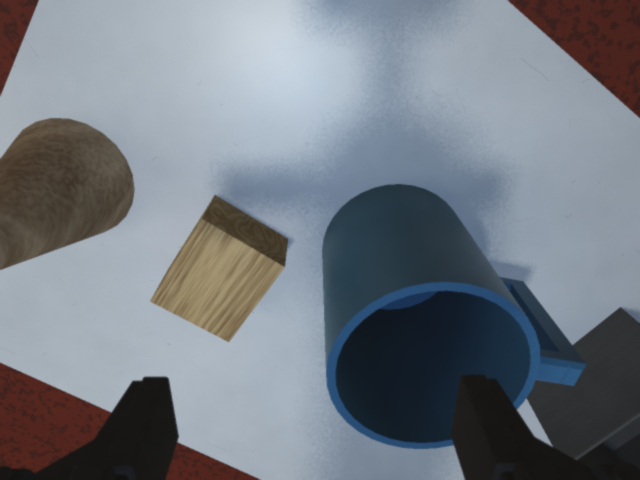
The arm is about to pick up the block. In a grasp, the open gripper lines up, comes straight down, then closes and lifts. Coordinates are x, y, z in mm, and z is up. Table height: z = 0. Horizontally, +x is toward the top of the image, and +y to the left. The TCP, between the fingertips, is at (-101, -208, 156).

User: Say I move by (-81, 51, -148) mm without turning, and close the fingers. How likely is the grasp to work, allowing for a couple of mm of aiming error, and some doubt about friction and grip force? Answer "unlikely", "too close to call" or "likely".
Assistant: unlikely

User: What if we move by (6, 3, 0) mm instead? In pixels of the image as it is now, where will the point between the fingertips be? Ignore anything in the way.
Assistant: (299, 388)

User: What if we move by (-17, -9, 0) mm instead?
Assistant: (353, 459)

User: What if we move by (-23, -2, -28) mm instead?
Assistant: (321, 395)

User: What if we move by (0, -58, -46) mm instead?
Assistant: (499, 295)

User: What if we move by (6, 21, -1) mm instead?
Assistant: (222, 386)

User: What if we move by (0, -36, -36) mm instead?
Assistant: (435, 315)

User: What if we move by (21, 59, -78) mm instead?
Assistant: (149, 199)
